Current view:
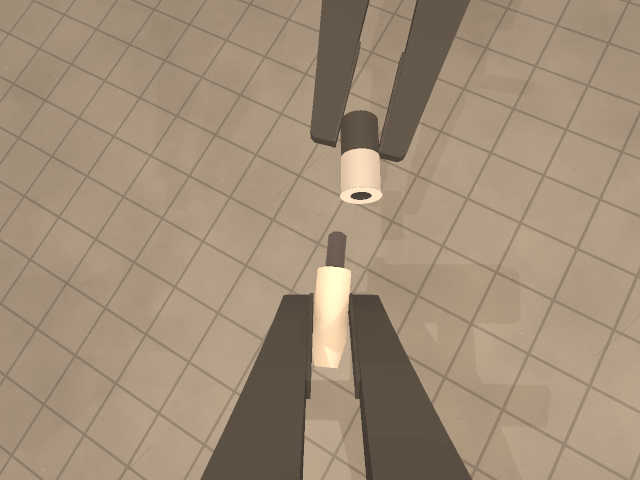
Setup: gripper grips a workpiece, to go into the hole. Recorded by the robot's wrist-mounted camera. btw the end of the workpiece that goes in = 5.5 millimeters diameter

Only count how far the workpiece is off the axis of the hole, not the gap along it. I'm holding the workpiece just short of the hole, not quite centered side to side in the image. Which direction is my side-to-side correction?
Rightward.
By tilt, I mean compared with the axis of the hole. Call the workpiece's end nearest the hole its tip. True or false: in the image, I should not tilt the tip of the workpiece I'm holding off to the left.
False
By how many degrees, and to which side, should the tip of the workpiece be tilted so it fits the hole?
5° to the left
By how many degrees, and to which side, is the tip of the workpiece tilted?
5° to the right
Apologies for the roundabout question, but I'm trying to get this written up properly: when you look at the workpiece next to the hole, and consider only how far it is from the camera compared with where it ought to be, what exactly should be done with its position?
Move it closer to the camera
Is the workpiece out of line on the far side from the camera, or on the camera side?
On the far side from the camera, 4.1 mm.
